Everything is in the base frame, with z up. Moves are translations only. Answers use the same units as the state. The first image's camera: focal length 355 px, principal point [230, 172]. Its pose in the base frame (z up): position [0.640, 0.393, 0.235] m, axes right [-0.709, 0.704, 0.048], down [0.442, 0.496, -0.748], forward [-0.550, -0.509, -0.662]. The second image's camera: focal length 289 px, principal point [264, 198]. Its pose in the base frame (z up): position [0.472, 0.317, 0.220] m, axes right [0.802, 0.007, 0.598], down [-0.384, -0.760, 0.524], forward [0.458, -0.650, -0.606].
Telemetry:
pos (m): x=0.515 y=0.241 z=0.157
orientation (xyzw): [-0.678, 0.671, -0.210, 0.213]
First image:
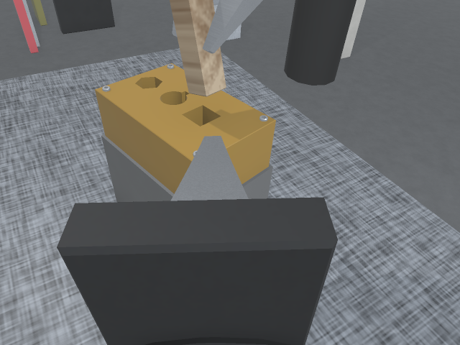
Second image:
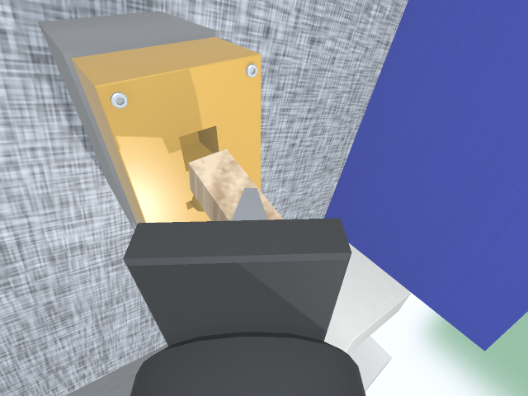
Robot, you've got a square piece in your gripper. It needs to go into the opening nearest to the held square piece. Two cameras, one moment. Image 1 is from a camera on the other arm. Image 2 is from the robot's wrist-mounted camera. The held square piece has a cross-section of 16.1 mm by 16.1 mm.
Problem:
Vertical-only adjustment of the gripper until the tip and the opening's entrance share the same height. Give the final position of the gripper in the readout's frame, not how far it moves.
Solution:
x=0.515 y=0.241 z=0.142

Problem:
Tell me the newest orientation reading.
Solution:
[-0.678, 0.671, -0.210, 0.213]
